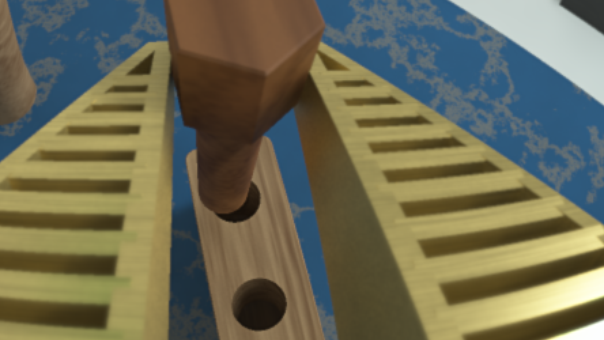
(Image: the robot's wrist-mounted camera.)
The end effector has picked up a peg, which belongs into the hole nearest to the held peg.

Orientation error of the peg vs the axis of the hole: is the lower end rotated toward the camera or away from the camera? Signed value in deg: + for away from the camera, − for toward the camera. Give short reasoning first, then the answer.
If it were straight, the peg would be seen about 23° from end-on
It's seen about 17° from end-on
Its upper end leans 23 - 17 = 6° toward the camera, so its lower end points away from the camera
=> 6

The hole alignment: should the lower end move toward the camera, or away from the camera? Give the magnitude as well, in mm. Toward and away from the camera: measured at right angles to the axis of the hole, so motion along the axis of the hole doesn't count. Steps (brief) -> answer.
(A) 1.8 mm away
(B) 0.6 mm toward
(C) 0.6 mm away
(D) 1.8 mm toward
Lower end at [222, 189], hole at [235, 198]
Gap along the axis ≈ 14.9 mm
Pushed straight in, it lands at [226, 205]
Its miss has a component of 4.4 px toward the camera
Scale that way ≈ 2.47 px/mm
Offset = 4.4 / 2.47 = 1.8 mm
=> A

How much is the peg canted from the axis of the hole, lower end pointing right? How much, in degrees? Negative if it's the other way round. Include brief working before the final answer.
Lower end at [222, 189]
50 mm back along its center line: [229, 132]
If it were straight, that would be at [207, 115]
The difference has a component of 18.5 px right
At about 3.89 px/mm, that's 18.5 / 3.89 = 4.8 mm
Its upper end leans asin(4.8 / 50) = 6° that way, so its lower end points left
=> -6

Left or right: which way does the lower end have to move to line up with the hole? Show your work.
Lower end at [222, 189], hole at [235, 198]
Gap along the axis ≈ 14.9 mm
Pushed straight in, it lands at [226, 205]
Its miss has a component of 10.2 px left
Scale that way ≈ 2.69 px/mm
Offset = 10.2 / 2.69 = 3.8 mm
=> Right

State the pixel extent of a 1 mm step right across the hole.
2.7

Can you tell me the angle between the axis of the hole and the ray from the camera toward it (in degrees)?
22°
